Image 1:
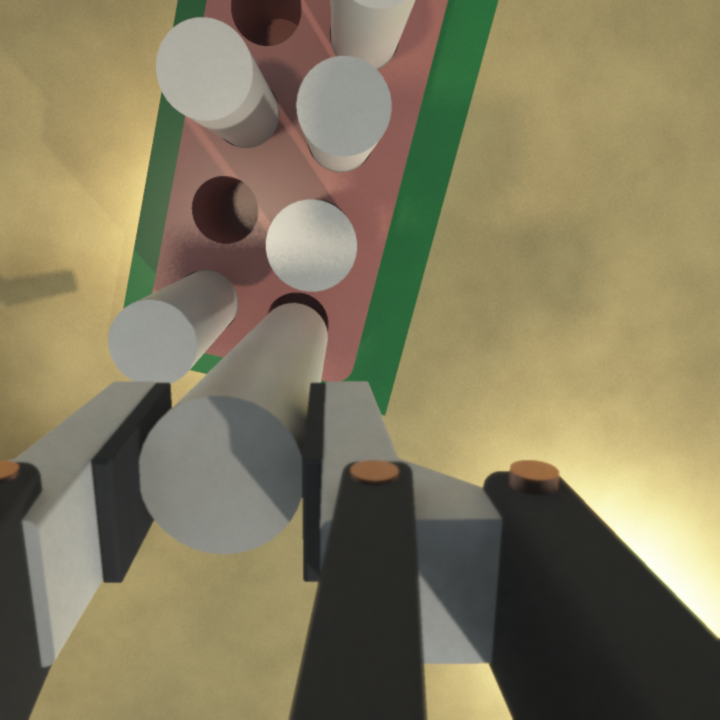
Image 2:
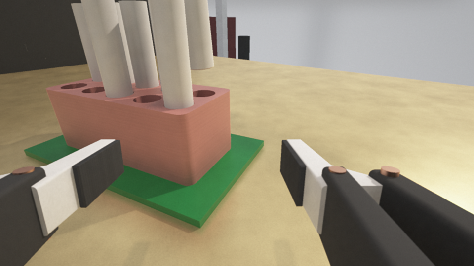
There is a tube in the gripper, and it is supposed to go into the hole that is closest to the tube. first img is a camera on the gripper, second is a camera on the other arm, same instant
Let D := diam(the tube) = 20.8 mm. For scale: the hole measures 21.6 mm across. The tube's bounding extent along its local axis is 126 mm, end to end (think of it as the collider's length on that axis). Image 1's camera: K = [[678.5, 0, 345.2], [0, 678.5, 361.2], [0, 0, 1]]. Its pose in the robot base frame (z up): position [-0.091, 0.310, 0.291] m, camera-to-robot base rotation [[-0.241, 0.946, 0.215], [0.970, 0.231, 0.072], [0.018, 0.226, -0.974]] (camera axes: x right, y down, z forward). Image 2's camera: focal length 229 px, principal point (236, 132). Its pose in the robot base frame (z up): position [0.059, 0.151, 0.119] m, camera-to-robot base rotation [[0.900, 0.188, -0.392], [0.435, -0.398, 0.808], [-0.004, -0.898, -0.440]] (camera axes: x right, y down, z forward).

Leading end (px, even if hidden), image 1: (293, 336)
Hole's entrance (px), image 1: (296, 324)
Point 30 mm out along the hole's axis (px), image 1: (291, 341)
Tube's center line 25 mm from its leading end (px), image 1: (287, 349)
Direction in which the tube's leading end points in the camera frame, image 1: [0.00, -0.18, 0.98]
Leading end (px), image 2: (201, 68)
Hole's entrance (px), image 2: (202, 93)
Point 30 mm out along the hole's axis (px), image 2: (199, 56)
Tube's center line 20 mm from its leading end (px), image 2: (197, 41)
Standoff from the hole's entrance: 21 mm
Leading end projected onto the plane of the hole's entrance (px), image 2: (203, 93)
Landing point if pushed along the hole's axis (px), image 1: (297, 324)

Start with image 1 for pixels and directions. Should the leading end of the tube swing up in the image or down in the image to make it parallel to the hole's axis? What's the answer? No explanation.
Up

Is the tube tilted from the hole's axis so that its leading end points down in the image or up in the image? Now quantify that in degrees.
3 deg down

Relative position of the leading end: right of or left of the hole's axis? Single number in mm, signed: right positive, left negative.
0

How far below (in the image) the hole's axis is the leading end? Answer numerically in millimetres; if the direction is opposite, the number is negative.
0

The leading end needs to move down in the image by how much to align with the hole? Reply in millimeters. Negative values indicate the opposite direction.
0

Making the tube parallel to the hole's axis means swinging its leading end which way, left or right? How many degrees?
1 deg left

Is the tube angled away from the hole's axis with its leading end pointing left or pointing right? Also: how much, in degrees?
1 deg right
